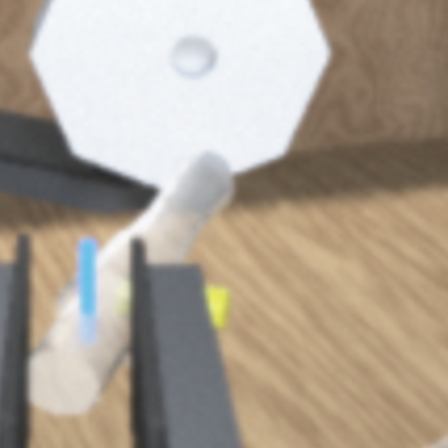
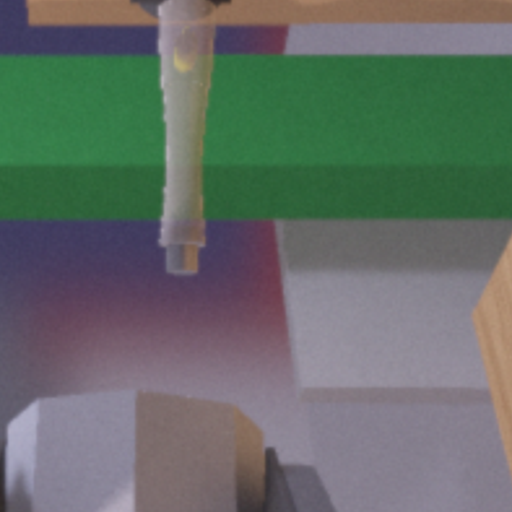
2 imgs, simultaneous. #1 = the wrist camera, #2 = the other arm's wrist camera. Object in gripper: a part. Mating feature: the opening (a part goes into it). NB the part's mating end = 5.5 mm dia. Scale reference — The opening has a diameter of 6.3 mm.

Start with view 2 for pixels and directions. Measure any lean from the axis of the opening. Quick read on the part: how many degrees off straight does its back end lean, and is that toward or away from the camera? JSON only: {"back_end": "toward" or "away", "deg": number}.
{"back_end": "toward", "deg": 17}

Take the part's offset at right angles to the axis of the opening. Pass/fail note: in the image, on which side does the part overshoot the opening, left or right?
Right

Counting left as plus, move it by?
7.0 mm
